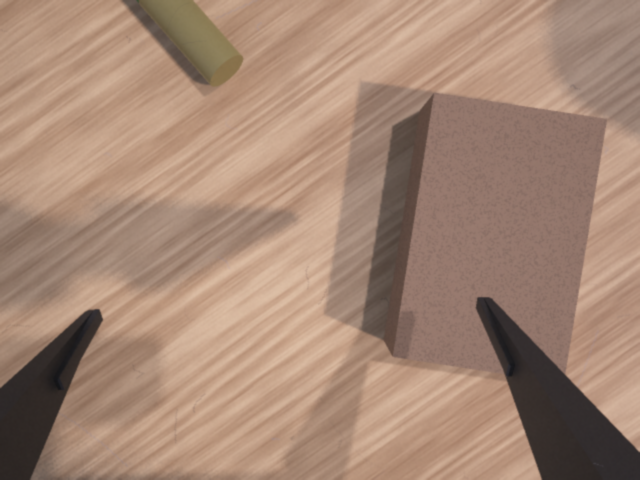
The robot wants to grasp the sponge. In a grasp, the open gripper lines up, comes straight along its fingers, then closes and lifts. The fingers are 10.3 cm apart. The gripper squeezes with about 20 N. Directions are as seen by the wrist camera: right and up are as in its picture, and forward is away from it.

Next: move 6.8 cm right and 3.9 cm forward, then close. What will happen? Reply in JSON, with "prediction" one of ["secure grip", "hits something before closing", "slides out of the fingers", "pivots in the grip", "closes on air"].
{"prediction": "secure grip"}
